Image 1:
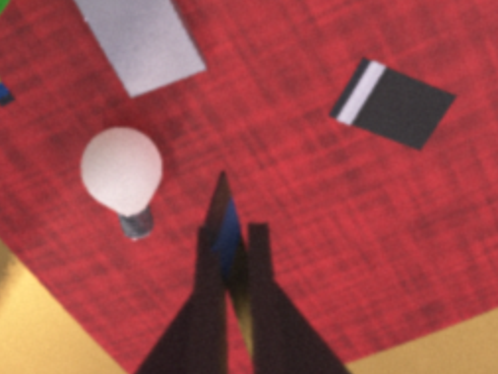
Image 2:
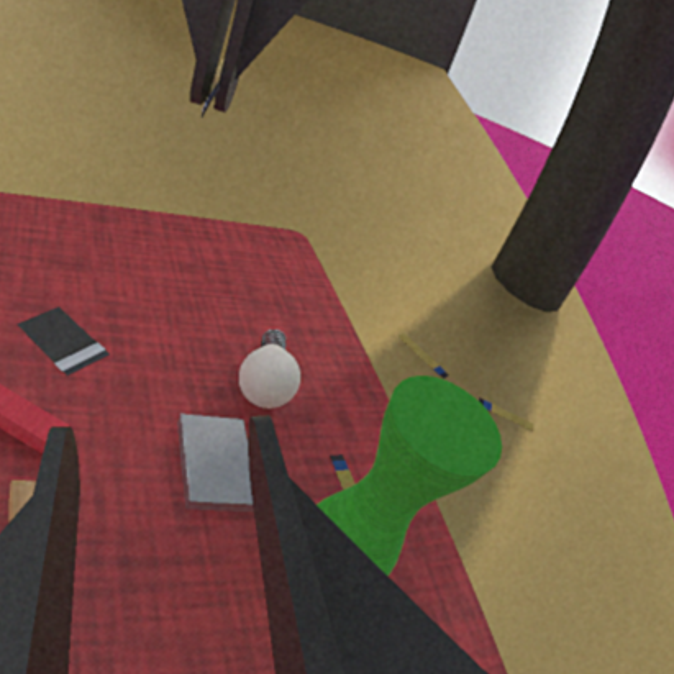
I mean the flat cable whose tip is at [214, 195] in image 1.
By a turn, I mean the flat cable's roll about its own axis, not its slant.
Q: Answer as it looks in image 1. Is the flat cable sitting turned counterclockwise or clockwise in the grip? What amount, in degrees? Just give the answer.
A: 15° clockwise
